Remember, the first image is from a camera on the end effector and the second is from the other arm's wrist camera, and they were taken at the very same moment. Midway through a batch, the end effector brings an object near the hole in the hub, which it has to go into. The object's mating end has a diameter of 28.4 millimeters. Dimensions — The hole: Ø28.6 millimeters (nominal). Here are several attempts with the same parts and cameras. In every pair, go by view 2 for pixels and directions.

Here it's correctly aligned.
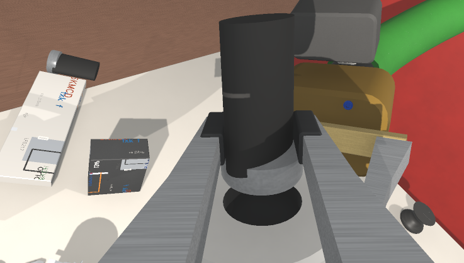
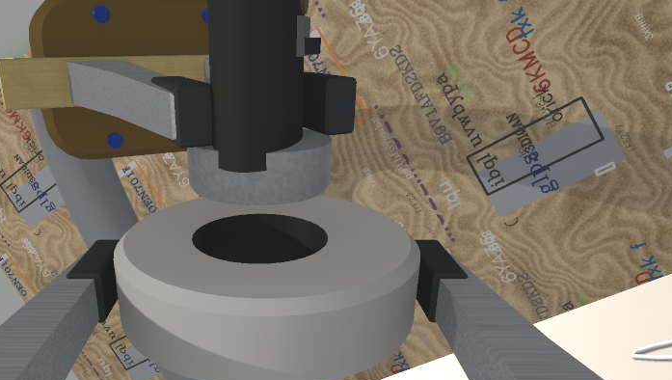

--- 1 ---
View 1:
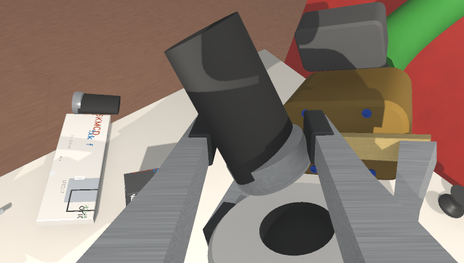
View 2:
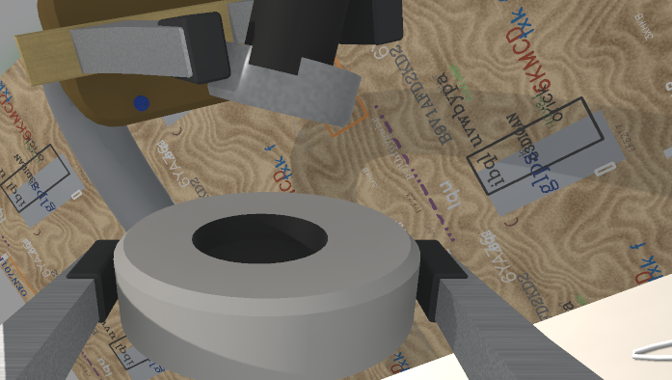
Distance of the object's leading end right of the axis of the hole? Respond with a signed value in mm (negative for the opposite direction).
3.6

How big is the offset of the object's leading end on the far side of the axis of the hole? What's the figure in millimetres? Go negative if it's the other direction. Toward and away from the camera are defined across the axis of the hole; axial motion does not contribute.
1.6

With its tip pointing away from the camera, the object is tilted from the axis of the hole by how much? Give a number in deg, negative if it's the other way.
-6

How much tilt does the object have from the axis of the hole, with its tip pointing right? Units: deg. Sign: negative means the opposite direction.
-13

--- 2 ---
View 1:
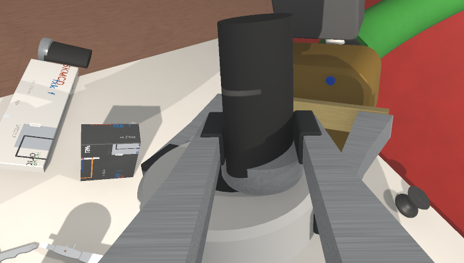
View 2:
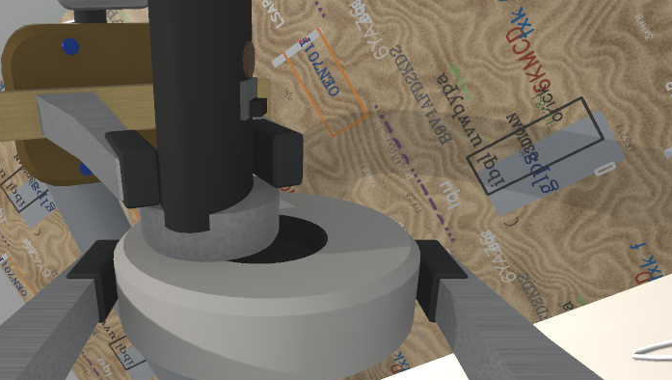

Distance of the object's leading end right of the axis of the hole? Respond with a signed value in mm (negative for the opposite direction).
-10.3

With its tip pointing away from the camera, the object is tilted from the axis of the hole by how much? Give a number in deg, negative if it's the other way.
1

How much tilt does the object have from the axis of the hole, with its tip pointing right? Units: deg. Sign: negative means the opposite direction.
-1
